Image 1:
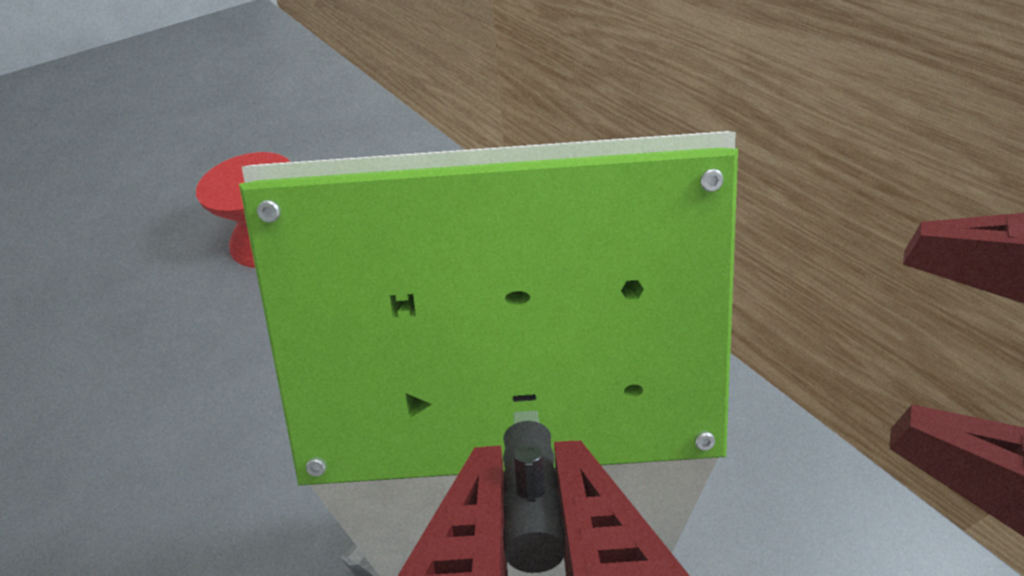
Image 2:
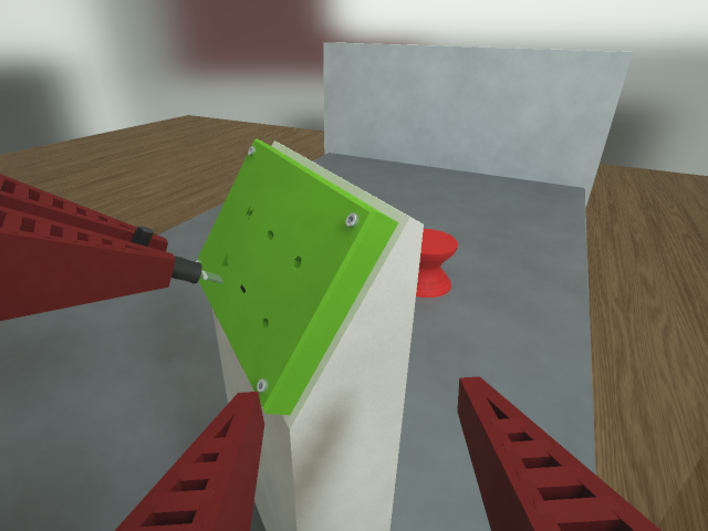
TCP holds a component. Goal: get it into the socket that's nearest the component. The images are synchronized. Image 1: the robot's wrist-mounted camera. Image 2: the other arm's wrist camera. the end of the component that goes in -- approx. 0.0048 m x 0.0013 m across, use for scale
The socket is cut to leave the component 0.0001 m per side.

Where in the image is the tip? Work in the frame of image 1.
[525, 414]
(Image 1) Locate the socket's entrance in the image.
[524, 398]
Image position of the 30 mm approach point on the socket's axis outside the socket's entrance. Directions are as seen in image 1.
[530, 483]
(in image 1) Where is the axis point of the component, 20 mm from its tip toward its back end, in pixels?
[529, 474]
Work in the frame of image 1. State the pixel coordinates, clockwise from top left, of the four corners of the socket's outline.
[512, 395], [536, 394], [536, 400], [512, 402]
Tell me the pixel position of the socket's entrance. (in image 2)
[243, 288]
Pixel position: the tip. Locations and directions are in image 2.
[220, 279]
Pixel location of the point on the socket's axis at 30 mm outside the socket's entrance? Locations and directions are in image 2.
[159, 266]
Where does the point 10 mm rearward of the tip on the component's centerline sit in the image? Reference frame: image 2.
[193, 272]
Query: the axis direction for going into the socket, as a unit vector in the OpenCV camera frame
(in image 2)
[0.73, 0.27, 0.63]
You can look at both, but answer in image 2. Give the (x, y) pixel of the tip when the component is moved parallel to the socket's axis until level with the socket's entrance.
[244, 286]
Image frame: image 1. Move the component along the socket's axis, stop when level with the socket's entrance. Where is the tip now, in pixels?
[524, 393]
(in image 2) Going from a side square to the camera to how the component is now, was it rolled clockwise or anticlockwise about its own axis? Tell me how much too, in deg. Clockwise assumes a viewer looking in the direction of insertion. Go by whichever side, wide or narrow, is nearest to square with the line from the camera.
Hard to tell from this view: probably between 28.0° clockwise and 10.0° anticlockwise. I'd look again from closer, or from another side.
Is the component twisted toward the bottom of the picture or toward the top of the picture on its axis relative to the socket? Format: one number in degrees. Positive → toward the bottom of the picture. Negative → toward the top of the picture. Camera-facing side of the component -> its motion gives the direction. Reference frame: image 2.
0.0
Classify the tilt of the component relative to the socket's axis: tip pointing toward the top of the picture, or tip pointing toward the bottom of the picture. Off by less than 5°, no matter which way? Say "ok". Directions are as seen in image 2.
ok
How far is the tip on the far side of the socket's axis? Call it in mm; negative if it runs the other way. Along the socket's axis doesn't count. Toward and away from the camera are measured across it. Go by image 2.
0
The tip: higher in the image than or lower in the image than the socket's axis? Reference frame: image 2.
higher
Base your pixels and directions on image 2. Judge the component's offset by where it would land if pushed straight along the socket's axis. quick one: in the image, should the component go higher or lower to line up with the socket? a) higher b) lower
b
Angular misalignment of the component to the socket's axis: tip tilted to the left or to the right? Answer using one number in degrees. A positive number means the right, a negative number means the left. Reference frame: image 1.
0.0
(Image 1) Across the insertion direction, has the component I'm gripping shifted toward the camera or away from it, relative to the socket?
It has shifted toward the camera.
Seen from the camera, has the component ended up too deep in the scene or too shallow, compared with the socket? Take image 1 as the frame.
Too shallow
